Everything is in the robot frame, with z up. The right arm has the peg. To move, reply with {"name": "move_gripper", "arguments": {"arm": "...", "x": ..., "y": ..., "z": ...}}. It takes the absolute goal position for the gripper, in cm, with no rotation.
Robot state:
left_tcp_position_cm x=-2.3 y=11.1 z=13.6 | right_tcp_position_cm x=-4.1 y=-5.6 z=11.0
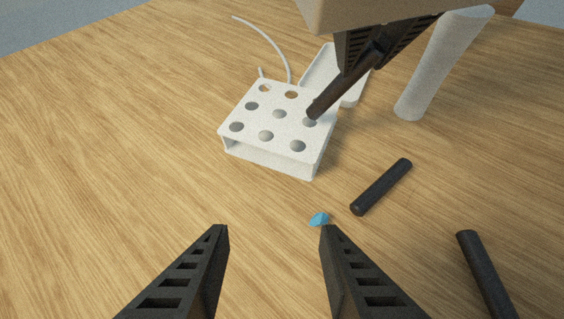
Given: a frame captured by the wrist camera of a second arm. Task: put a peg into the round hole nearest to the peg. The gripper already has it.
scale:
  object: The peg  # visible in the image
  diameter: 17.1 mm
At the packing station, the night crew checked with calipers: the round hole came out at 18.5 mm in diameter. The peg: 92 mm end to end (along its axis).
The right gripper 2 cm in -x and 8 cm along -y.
{"name": "move_gripper", "arguments": {"arm": "right", "x": -6.1, "y": -13.6, "z": 11.0}}
